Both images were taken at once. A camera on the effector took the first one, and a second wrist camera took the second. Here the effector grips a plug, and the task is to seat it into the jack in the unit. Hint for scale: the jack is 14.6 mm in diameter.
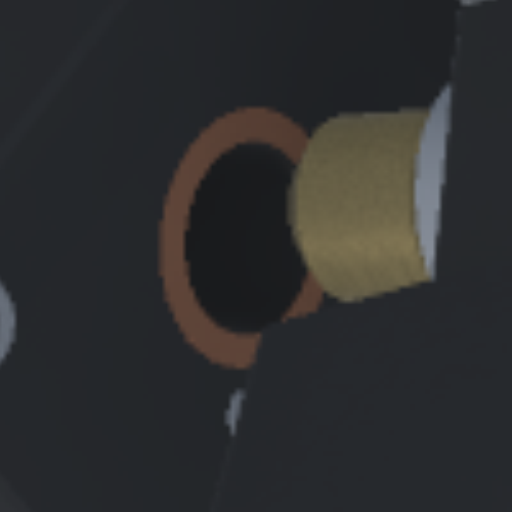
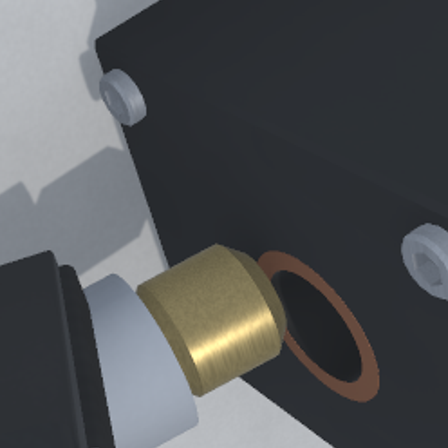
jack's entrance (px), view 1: (251, 238)
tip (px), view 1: (326, 209)
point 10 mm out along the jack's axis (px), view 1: (355, 248)
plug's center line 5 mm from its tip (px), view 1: (381, 207)
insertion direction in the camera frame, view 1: [-0.83, 0.01, 0.55]
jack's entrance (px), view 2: (315, 326)
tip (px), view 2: (261, 291)
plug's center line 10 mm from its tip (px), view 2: (183, 333)
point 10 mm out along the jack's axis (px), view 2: (243, 375)
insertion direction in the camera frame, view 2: [0.83, -0.53, 0.16]
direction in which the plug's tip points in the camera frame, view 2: [0.88, -0.47, 0.05]
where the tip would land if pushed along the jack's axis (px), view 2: (273, 282)
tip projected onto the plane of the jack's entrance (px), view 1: (308, 208)
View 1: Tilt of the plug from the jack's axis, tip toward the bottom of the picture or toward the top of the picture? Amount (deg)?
6.2° down
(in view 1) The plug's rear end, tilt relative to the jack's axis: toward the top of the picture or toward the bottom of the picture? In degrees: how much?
6.2° up
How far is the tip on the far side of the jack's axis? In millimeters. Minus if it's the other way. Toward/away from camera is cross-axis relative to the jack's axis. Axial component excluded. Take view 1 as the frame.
+6.3
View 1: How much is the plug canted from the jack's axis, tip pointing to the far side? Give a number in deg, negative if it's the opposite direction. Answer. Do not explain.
-5.1
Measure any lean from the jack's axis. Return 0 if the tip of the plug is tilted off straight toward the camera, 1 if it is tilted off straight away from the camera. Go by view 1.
0
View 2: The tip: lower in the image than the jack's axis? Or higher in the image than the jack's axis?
higher
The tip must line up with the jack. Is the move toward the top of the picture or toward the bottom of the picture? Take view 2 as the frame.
down
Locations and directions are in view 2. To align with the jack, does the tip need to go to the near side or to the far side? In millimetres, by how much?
2.2 mm to the near side
